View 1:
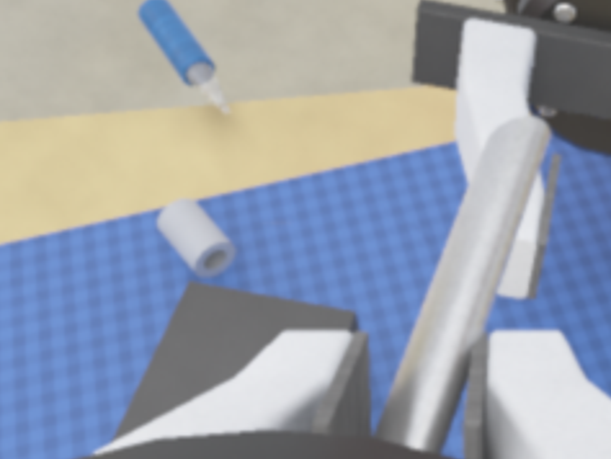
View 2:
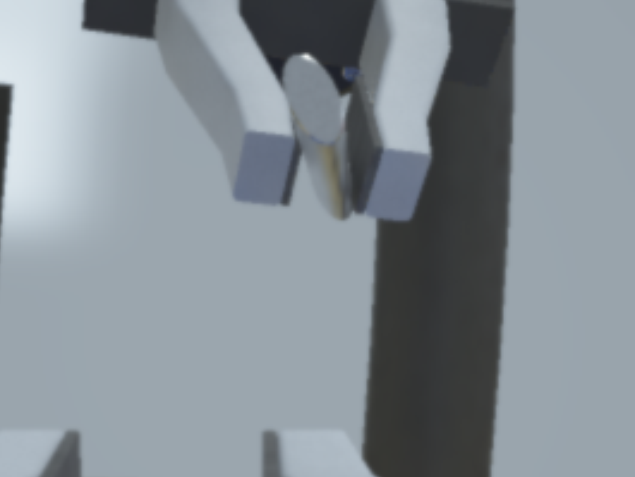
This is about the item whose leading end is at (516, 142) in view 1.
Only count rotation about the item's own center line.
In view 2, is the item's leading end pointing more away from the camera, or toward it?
Toward
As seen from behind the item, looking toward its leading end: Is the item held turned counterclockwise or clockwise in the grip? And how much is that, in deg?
Clockwise, 28.7°
